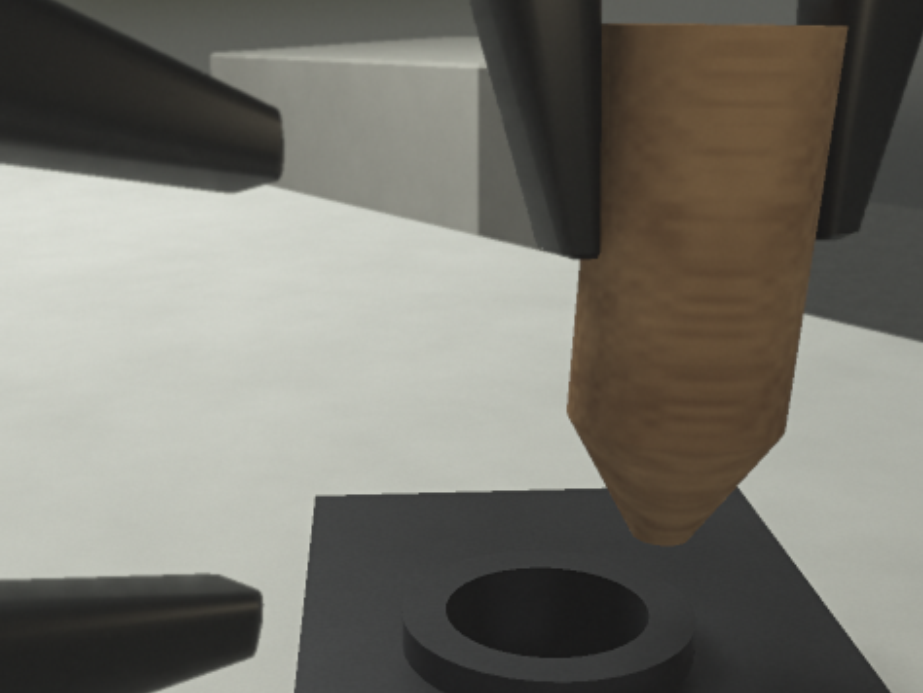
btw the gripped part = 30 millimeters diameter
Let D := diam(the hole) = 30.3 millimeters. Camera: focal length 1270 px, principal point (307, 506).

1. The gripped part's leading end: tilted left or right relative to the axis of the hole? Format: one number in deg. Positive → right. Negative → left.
-3.0
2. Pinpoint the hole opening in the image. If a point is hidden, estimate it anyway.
(546, 609)
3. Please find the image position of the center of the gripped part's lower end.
(659, 535)
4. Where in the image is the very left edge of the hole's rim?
(446, 603)
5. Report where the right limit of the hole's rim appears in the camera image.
(649, 615)
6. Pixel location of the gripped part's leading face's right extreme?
(688, 537)
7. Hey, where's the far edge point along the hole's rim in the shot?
(551, 568)
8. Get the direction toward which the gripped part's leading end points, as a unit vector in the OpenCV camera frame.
[-0.01, 0.93, 0.36]
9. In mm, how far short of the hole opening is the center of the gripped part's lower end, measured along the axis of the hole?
12 mm
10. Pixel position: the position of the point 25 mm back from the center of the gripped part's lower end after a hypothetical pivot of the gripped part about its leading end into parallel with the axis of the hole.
(670, 370)
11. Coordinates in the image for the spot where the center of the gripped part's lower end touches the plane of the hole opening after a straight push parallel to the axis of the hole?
(655, 608)
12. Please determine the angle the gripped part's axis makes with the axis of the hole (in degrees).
3.3
